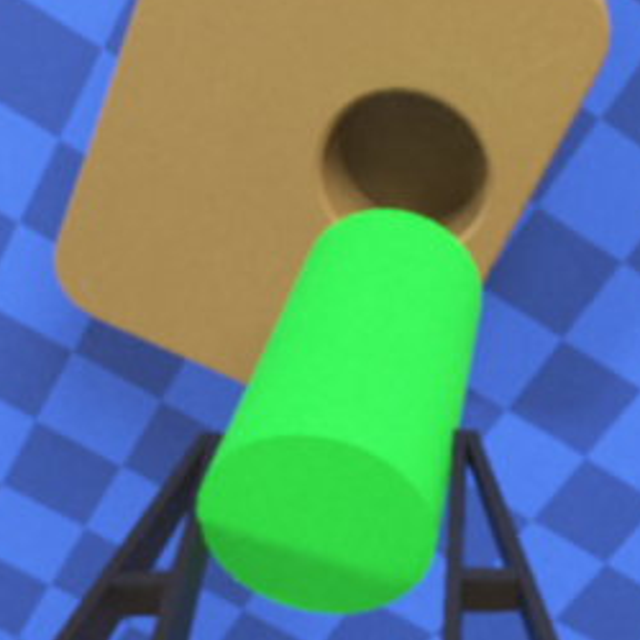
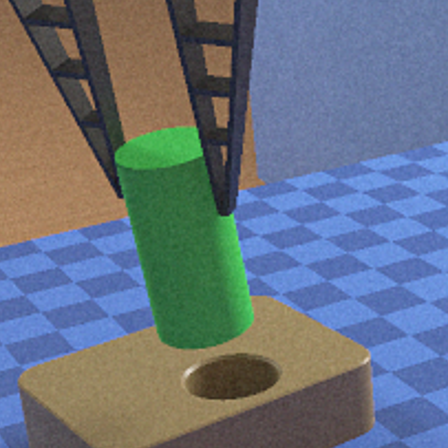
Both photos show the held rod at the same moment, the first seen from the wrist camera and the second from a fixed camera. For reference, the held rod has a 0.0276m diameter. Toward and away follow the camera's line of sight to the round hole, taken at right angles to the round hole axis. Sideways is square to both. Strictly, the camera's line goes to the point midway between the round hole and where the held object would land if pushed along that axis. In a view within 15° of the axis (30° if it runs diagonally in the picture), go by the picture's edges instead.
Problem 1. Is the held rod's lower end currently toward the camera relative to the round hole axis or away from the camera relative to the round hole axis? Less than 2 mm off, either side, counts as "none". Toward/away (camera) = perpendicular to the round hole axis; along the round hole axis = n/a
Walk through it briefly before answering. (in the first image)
The first image: tip at x=392, y=291, round hole at x=403, y=177
The second image: tip at x=205, y=323, round hole at x=231, y=375
Let g be the gap along the axis, d the offset away from the first image's camera, and s the offset to the right in the first image
s ≈ 4.4 mm
In the first image it looks 16.6 mm out along the axis: 0.34 g + 0.94 d - 0.03 s = 16.6
In the second image it looks 15.4 mm out along the axis: 0.9 g - 0.25 d - 0.37 s = 15.4
Solving: g = 21.7 mm, d = 10.0 mm
=> Away
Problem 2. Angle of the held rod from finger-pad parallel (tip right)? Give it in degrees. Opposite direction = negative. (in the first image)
5
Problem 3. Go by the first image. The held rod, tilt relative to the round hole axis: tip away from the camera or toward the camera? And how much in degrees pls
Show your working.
Tip at x=392, y=291
50 mm back along its center line: x=324, y=506
If it were straight, that would be at x=333, y=469
The difference has a component of 40.0 px away from the camera
At about 7.05 px/mm, that's 40.0 / 7.05 = 5.7 mm
Its tail end leans asin(5.7 / 50) = 7° that way, so its tip points toward the camera
=> Toward, 7 degrees
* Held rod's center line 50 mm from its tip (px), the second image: x=169, y=161
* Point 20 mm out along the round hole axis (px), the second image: x=224, y=314
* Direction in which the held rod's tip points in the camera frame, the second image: [0.14, 0.86, 0.49]
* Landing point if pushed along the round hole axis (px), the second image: x=213, y=392
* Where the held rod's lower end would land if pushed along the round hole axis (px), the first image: x=409, y=238
